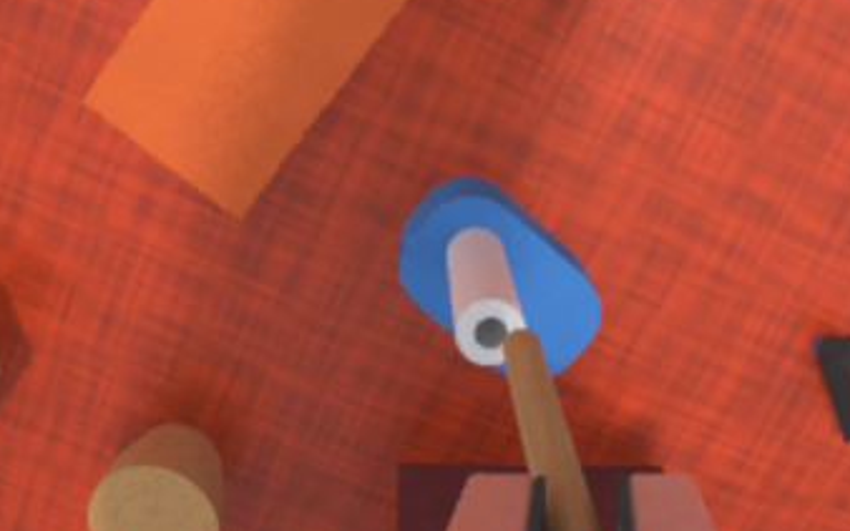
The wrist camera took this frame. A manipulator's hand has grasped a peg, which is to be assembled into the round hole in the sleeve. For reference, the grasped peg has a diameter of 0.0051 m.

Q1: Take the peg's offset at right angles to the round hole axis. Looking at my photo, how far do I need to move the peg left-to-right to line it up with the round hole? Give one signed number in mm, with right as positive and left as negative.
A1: -4 mm

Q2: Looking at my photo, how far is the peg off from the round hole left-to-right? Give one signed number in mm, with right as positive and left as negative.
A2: +4 mm

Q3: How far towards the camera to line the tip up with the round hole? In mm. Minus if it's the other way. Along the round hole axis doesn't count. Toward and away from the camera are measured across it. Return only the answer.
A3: -11

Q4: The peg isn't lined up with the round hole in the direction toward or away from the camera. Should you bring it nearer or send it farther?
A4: Farther

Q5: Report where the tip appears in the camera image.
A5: (521,346)

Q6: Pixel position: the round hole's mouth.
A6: (490,333)

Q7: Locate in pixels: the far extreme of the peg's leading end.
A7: (525,364)

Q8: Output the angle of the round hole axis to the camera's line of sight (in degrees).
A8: 20

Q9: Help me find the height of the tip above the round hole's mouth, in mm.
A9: 38

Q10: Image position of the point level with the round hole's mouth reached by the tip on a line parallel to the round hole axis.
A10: (499,263)
